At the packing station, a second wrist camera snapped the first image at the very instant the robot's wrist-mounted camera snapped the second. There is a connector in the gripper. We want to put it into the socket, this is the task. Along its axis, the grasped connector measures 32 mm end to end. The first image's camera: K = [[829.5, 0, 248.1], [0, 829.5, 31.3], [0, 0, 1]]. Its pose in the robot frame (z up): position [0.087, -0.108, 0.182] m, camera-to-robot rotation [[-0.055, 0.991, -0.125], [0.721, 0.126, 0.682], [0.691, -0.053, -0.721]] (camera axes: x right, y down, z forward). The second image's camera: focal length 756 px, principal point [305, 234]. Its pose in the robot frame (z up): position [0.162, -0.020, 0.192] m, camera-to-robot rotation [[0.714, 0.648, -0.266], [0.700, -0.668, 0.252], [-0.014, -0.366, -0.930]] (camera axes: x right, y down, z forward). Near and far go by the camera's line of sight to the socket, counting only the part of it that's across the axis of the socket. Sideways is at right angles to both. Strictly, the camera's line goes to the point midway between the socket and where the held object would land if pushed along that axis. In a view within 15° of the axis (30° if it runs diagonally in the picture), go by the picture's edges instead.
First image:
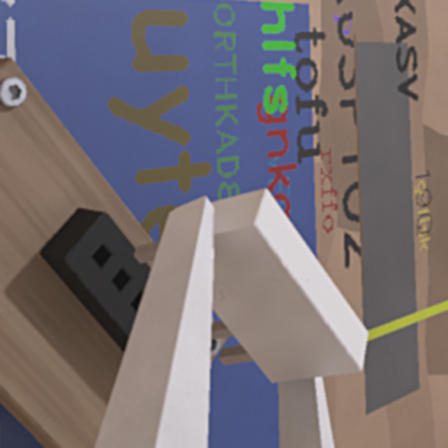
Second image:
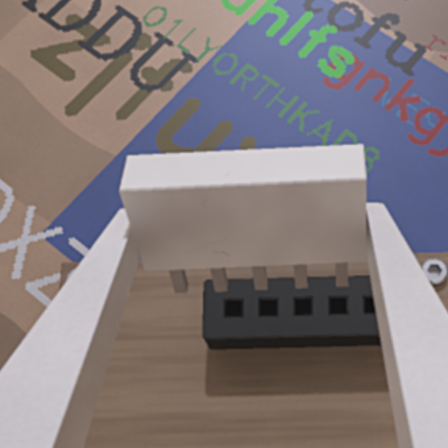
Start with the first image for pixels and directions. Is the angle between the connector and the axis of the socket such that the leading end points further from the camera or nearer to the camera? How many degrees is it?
8° nearer

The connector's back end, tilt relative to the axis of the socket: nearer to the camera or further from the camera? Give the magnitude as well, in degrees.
8° further

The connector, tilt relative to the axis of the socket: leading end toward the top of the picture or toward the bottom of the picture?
Down

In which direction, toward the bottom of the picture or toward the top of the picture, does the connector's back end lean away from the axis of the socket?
Up

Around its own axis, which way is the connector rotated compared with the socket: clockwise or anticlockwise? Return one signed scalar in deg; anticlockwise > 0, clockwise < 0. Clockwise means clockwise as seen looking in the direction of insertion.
0

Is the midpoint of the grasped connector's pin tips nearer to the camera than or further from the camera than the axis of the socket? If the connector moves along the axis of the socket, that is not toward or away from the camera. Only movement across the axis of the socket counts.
Nearer

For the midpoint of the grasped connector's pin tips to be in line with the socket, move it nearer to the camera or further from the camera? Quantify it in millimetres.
8.1 mm further
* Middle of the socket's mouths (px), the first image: [141, 303]
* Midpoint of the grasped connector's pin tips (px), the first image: [182, 307]
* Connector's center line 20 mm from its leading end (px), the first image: [264, 292]
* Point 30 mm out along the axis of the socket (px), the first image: [229, 330]
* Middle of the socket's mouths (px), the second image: [303, 306]
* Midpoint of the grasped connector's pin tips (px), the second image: [261, 285]
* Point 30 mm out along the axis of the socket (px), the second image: [300, 262]
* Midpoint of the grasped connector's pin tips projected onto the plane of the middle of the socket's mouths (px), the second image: [268, 316]
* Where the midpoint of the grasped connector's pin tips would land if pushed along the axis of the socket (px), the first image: [116, 288]

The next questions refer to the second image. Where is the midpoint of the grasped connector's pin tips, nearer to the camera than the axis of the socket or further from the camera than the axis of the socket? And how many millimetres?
1.2 mm nearer

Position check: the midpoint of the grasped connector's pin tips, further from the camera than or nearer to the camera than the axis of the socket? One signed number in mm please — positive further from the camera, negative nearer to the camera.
-1.2
